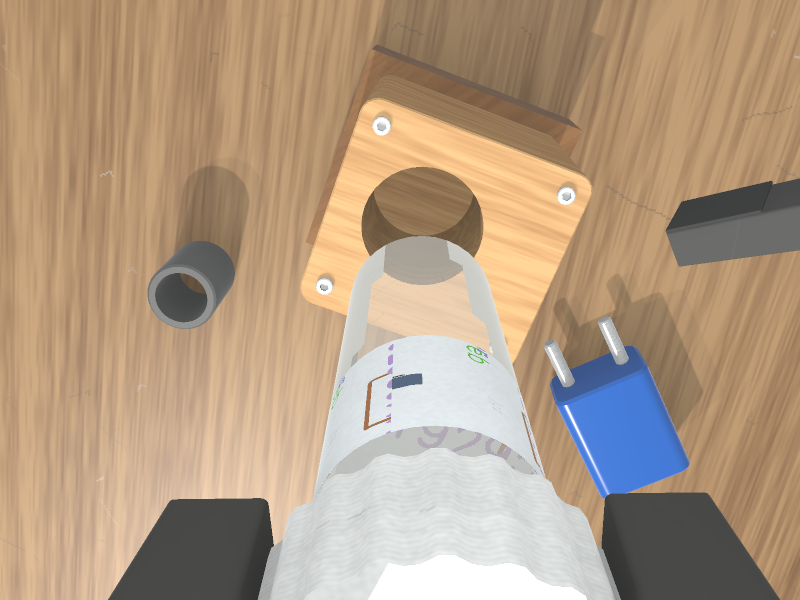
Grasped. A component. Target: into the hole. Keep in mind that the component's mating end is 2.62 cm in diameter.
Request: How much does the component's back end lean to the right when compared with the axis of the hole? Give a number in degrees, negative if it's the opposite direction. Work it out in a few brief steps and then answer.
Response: Tip at [420, 302]
50 mm back along its center line: [427, 438]
If it were straight, that would be at [416, 437]
The difference has a component of 11.3 px to the right
At about 7.74 px/mm, that's 11.3 / 7.74 = 1.5 mm
Its back end leans asin(1.5 / 50) = 2° that way, so its tip points to the left
Answer: 2
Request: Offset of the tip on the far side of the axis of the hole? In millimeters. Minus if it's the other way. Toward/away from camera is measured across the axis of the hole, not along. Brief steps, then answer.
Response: Tip at [420, 302], hole at [422, 227]
Gap along the axis ≈ 36.6 mm
Pushed straight in, it lands at [422, 245]
Its miss has a component of 18.4 px further from the camera
Scale that way ≈ 4.23 px/mm
Offset = 18.4 / 4.23 = 4.3 mm
Answer: 4.3
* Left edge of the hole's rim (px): [361, 225]
